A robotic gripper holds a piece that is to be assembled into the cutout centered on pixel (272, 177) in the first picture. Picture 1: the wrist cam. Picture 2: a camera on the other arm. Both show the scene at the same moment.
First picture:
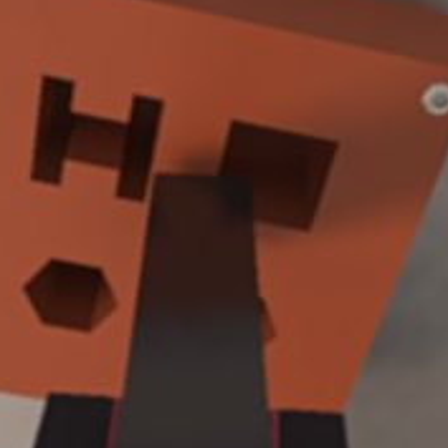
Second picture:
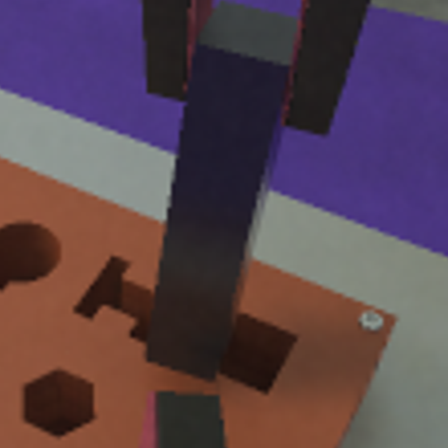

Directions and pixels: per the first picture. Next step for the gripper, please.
Swing the piece's rear end 9° away from the viewer, pivoting on its tip. Roll it 8° clockwise, as seen from its rear end. Shift the piece 13.2 mm to the right and 6.9 mm toward the viewer. Then guide it straight in.
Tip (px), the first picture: (199, 219)
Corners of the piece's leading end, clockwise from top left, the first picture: (153, 171), (250, 177), (242, 264), (150, 258)
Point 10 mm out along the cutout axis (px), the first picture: (272, 206)
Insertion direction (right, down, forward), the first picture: [0.04, -0.63, 0.78]
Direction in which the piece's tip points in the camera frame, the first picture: [0.00, -0.51, 0.86]
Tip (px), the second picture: (189, 347)
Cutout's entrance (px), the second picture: (245, 348)
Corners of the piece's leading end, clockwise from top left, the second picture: (165, 313), (232, 334), (213, 383), (143, 360)
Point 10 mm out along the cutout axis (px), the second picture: (250, 325)
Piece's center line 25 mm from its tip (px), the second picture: (204, 273)
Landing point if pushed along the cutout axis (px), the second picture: (187, 356)
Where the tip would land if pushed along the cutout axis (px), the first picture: (200, 207)
